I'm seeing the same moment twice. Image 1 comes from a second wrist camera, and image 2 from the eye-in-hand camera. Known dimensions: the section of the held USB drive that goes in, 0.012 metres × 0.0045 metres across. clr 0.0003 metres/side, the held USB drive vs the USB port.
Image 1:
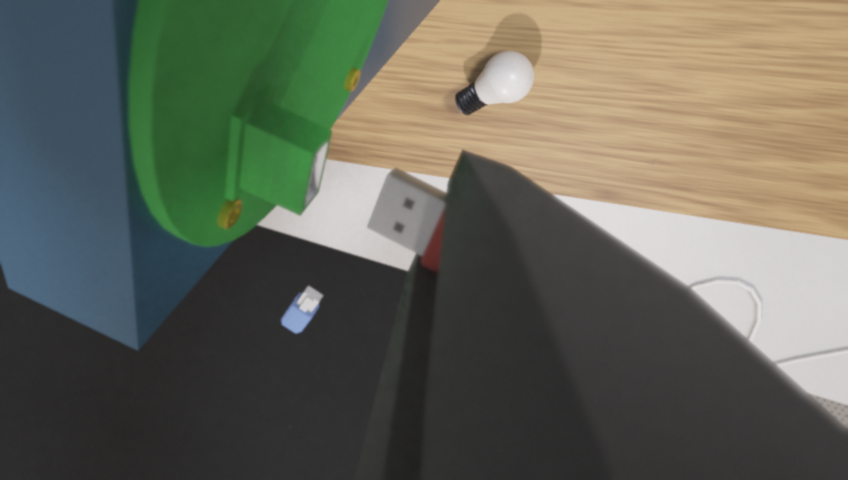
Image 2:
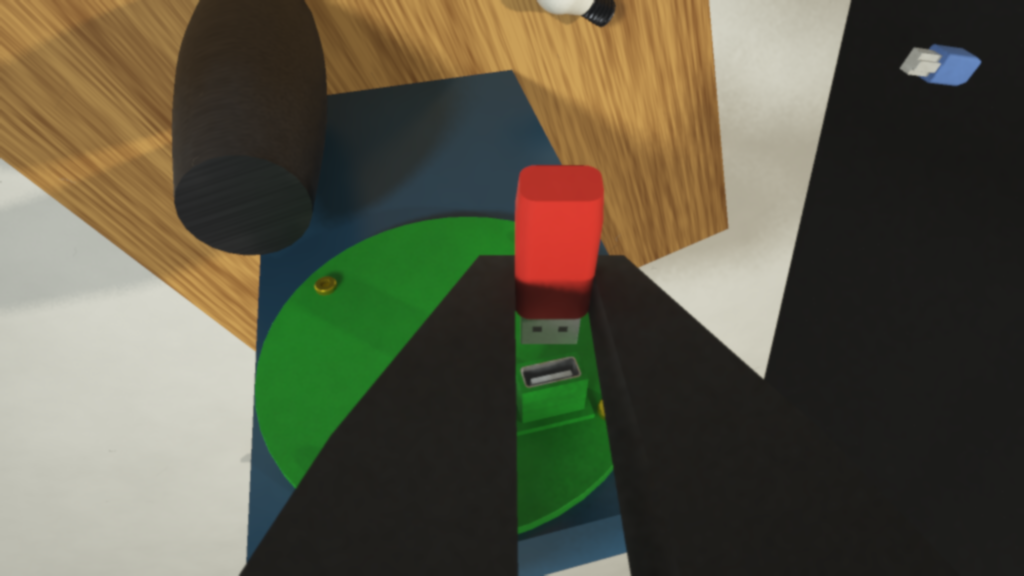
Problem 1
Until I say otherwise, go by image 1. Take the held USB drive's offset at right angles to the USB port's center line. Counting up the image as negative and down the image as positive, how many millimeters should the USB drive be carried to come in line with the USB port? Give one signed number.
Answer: +1 mm
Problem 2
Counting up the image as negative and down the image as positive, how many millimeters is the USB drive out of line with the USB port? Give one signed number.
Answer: -1 mm
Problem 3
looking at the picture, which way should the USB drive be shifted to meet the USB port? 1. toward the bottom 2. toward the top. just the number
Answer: 1
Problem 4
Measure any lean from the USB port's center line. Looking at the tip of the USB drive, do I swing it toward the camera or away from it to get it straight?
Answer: Toward
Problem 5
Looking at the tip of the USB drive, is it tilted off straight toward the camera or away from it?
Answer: Away
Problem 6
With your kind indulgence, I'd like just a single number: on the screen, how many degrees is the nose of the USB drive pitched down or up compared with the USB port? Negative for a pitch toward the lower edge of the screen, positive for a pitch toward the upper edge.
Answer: +2°
